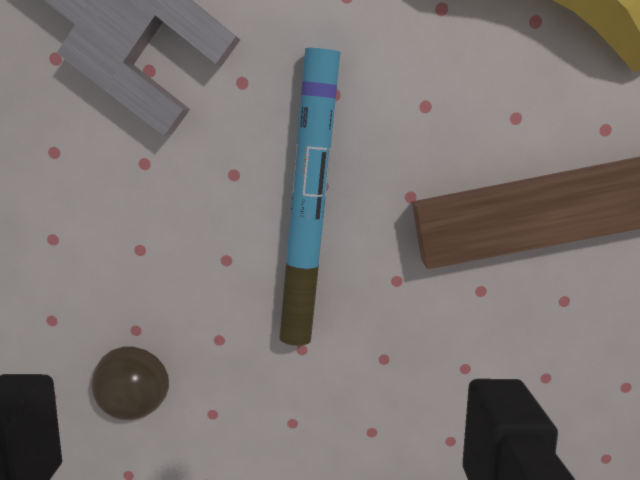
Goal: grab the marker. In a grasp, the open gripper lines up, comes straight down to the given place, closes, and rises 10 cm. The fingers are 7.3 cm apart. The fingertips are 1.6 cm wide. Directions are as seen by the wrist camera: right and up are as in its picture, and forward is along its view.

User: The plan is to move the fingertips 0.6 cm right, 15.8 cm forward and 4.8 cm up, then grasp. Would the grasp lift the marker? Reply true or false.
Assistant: false

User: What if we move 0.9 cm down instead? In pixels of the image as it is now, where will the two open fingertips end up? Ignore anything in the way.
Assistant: (59, 472) and (464, 476)

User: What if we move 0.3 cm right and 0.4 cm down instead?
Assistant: (73, 443) and (478, 447)

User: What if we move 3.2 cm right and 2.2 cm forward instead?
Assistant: (254, 388) and (586, 391)

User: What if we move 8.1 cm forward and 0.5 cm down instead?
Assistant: (176, 353) and (399, 355)

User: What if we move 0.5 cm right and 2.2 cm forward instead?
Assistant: (131, 387) and (462, 390)

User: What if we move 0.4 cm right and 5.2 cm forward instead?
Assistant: (164, 358) and (431, 361)
